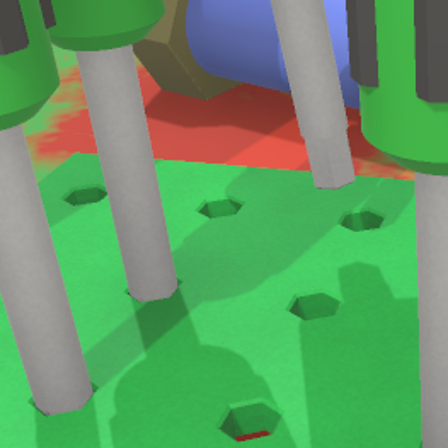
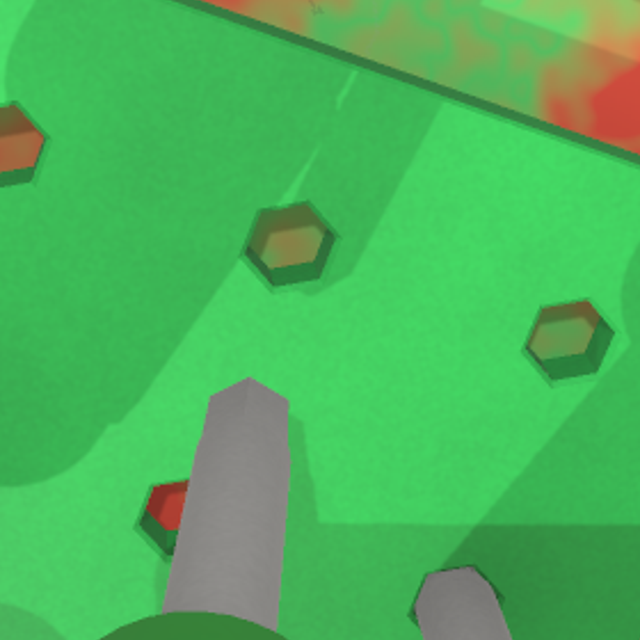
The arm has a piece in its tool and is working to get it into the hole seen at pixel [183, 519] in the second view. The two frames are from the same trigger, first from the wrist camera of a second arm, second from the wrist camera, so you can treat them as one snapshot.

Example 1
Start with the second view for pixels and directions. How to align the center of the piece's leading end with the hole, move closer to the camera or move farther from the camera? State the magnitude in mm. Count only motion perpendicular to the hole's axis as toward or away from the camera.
16.6 mm farther
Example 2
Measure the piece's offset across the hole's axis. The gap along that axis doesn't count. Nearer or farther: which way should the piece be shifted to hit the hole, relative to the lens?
Farther
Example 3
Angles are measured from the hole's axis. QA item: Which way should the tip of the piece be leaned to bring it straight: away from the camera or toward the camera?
The tip should be leaned 3.1° toward the camera.
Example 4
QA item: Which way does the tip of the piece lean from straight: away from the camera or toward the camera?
The tip leans 3.1° away from the camera.
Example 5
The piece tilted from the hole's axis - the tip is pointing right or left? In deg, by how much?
6.6 deg right
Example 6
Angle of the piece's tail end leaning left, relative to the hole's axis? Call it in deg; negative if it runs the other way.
6.6
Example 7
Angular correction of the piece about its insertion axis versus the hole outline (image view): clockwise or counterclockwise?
clockwise
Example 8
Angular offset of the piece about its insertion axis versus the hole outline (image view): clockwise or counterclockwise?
counterclockwise
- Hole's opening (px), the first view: (314, 304)
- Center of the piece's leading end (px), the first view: (335, 181)
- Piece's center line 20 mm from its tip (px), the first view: (312, 73)
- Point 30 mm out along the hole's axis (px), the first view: (298, 142)
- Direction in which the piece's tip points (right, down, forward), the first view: [0.14, 0.84, 0.53]
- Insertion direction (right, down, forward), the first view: [0.01, 0.83, 0.55]
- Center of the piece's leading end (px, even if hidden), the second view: (249, 417)
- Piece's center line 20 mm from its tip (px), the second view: (235, 507)
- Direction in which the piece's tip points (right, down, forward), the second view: [0.09, -0.20, 0.98]
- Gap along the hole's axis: 14.4 mm
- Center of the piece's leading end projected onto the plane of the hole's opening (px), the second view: (239, 358)
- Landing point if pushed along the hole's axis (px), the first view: (340, 250)
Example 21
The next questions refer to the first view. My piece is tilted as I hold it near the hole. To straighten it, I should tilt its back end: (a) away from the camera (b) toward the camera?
b
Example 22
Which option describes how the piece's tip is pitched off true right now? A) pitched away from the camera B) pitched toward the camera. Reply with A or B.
B
